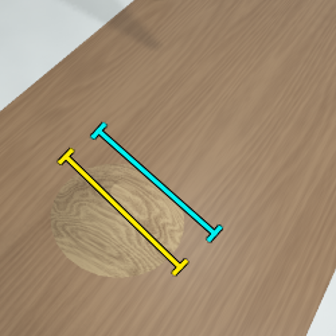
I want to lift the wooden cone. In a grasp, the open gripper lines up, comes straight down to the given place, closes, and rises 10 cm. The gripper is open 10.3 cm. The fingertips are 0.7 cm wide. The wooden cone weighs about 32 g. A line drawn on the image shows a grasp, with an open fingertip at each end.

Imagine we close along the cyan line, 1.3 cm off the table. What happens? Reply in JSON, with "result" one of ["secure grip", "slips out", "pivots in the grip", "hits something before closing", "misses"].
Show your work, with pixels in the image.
Open fingertips: [98, 130] and [214, 233]
Way in: clear.
Between the pads: nothing. They close 0.2 cm short of it.
Answer: {"result": "misses"}
